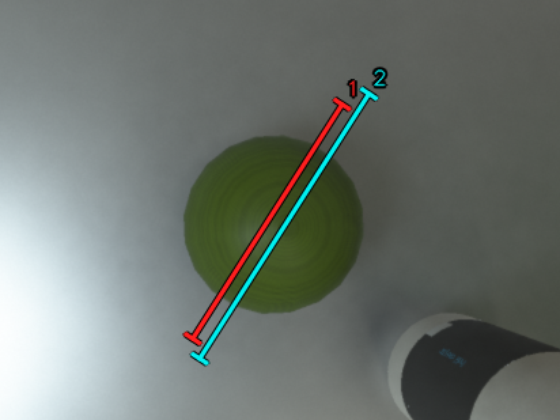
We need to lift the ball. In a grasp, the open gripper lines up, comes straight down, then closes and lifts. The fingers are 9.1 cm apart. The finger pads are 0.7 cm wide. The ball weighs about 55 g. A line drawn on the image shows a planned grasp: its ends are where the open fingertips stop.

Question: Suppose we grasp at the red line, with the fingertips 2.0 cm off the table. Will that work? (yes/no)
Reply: yes
